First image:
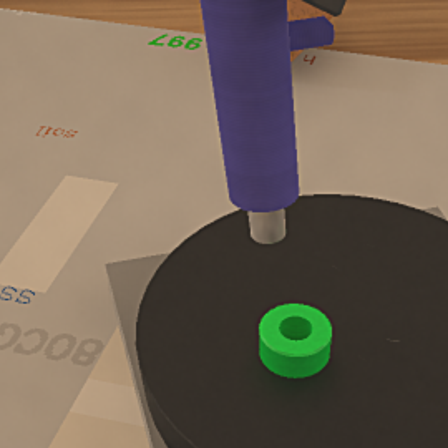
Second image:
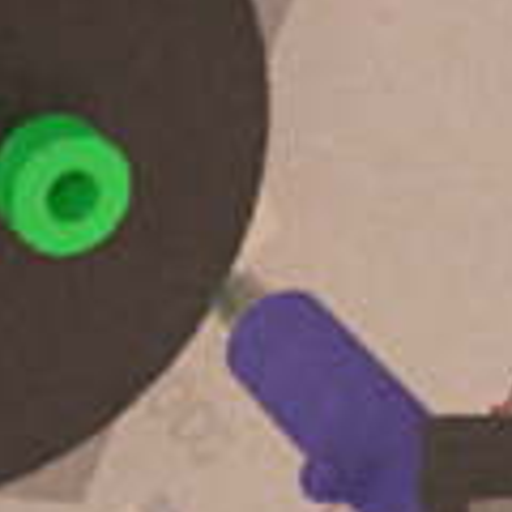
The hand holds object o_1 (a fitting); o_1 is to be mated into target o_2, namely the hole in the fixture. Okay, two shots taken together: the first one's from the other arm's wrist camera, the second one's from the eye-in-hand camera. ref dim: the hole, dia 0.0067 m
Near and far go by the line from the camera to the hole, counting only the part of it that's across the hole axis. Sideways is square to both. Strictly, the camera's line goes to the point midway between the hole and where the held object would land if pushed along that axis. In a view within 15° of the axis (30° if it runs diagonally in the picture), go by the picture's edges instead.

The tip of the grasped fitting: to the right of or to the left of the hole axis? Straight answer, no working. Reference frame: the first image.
Left

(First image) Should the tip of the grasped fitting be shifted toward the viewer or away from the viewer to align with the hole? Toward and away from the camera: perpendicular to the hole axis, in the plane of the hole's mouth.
Away

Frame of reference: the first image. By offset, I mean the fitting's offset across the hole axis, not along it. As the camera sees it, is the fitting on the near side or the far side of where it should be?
the near side

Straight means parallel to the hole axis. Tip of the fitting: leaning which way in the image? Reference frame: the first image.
Right

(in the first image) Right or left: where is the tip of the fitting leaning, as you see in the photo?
right

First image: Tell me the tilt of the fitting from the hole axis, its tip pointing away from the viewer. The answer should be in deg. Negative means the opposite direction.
-5

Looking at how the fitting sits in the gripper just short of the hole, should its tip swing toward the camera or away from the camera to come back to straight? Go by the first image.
Its tip should swing 5° away from the camera.
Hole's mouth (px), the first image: [295, 328]
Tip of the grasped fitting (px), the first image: [268, 234]
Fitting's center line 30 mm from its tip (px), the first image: [248, 46]
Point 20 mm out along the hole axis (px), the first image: [299, 250]
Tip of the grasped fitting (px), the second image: [235, 294]
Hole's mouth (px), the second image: [72, 196]
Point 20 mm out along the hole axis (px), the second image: [152, 272]
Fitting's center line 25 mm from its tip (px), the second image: [375, 443]
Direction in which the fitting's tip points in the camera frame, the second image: [-0.49, -0.37, 0.79]
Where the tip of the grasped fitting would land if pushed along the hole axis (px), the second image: [123, 196]
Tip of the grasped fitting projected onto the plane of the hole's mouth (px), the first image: [268, 339]

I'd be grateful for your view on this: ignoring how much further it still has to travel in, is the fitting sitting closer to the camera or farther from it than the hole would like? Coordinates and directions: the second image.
farther

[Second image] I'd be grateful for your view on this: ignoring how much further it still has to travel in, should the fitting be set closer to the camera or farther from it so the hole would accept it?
closer

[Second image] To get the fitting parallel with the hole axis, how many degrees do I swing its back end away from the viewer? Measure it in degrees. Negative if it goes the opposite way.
-6

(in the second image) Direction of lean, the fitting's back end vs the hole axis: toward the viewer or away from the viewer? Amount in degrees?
Away, 6 deg

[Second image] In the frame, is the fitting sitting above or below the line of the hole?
Above

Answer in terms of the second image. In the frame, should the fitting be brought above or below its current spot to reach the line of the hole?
Below
